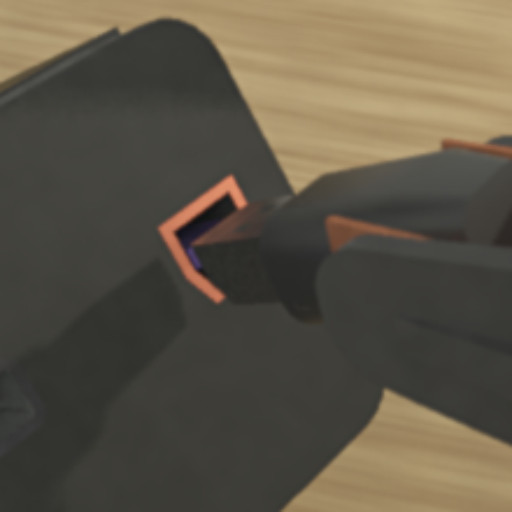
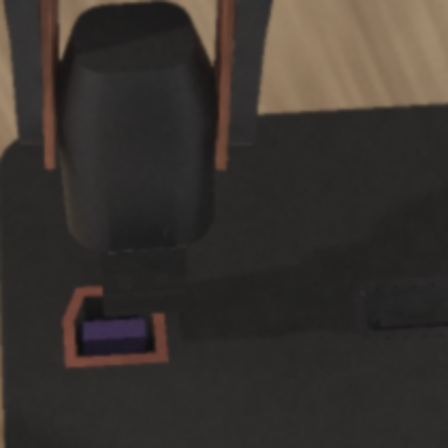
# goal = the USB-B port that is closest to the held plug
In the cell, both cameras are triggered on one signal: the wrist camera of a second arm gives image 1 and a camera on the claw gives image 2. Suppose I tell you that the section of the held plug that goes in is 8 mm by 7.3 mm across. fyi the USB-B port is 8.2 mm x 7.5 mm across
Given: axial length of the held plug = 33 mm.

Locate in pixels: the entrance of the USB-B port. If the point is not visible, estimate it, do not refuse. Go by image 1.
(218, 242)

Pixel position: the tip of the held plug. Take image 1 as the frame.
(235, 257)

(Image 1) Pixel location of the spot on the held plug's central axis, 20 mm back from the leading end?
(384, 239)

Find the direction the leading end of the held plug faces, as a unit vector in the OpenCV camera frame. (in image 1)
[-0.66, 0.21, 0.72]

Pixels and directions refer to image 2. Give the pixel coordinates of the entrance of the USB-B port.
(114, 324)

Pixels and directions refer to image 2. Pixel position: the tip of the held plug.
(143, 285)

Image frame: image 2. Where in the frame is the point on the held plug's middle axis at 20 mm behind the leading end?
(137, 148)

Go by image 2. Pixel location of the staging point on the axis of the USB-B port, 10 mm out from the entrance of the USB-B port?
(113, 266)

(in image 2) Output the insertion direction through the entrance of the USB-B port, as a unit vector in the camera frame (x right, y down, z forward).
[0.02, 0.46, 0.89]

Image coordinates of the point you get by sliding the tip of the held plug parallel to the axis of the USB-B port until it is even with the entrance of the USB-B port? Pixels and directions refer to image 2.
(142, 320)

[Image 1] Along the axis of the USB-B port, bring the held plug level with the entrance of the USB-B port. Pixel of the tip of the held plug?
(200, 261)

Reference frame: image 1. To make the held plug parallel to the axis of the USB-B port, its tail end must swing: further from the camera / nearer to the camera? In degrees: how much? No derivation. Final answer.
2° nearer

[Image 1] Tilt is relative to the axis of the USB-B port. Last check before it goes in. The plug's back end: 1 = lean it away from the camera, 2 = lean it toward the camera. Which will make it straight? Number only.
2

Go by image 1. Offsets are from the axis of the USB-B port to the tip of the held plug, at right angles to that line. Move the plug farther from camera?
Yes

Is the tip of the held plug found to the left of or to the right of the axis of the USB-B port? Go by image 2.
right

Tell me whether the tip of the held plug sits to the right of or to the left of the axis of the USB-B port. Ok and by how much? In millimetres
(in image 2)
2.9 mm right

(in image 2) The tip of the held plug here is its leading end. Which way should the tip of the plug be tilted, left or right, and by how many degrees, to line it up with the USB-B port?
Left, 2 degrees
